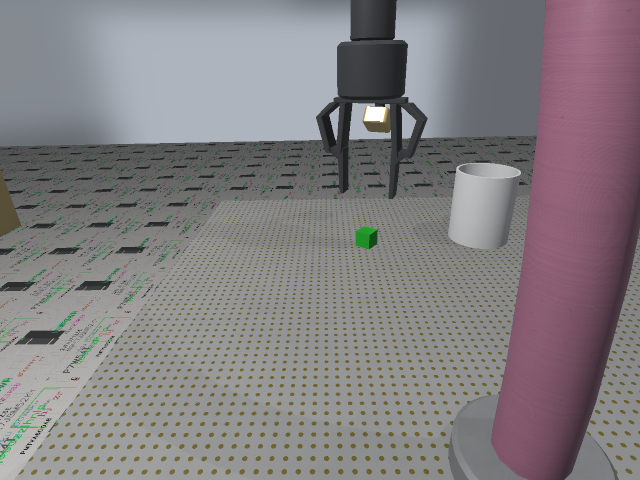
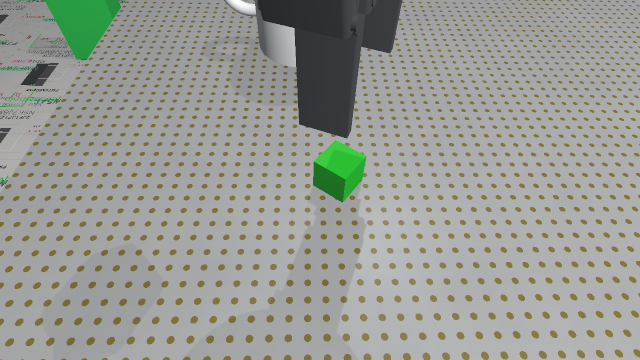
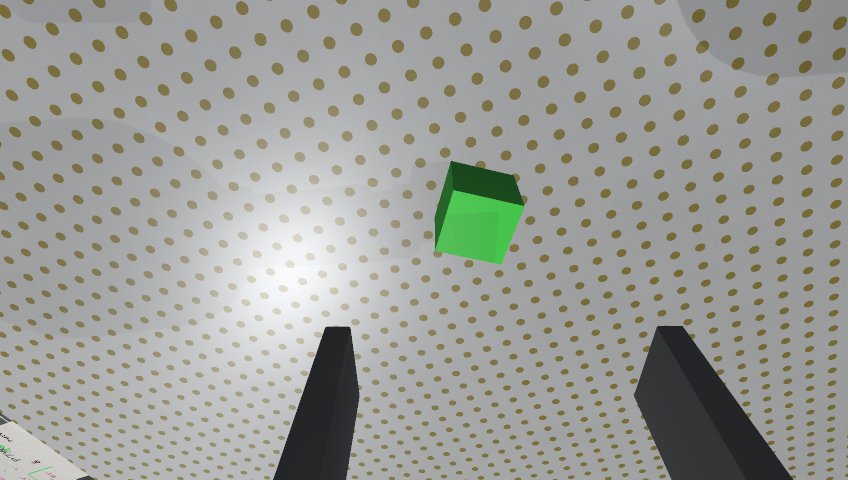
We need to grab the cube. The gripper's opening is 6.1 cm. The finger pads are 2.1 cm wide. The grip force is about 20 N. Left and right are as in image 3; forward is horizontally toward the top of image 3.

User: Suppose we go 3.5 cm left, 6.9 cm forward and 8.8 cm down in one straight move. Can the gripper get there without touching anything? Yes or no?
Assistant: No
